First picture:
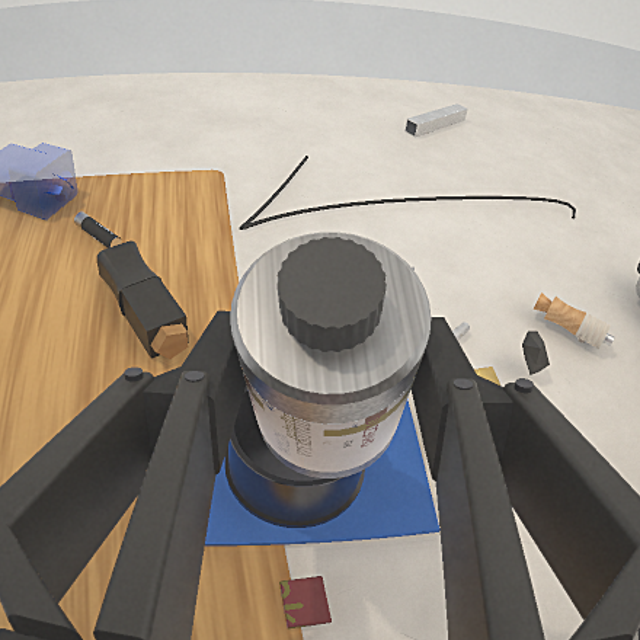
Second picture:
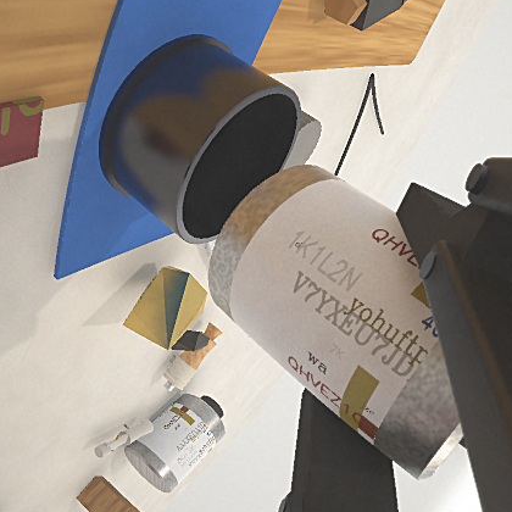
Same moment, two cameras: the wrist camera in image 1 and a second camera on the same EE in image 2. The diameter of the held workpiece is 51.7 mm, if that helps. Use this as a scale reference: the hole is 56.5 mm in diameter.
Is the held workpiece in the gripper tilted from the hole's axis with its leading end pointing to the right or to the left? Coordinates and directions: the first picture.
right
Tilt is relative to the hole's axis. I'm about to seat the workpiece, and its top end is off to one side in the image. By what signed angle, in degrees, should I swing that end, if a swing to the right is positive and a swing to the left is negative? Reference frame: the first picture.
4°
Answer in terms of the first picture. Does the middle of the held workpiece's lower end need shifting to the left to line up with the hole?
yes
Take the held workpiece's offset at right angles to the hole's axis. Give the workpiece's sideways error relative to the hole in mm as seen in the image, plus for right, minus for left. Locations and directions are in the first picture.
+9.8 mm
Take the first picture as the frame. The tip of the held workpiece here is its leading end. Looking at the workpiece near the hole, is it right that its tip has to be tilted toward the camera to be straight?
Yes
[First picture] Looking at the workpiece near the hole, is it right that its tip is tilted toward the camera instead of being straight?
No
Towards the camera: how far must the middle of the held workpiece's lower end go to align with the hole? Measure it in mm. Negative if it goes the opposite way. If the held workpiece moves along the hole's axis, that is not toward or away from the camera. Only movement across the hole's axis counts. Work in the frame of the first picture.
-11.7
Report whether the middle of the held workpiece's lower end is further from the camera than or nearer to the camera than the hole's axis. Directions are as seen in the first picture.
nearer
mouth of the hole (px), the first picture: [301, 422]
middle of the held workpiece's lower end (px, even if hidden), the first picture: [327, 412]
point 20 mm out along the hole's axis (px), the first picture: [305, 393]
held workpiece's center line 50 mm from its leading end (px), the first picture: [329, 353]
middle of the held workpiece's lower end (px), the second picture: [274, 240]
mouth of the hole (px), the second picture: [243, 168]
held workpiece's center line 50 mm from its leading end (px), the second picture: [407, 340]
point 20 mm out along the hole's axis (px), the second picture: [289, 201]
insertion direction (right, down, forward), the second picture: [-0.80, -0.56, 0.20]
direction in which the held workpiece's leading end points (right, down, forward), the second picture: [-0.73, -0.50, 0.46]
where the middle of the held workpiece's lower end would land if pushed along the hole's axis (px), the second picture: [211, 193]
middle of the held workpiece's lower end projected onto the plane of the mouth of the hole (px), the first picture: [320, 449]
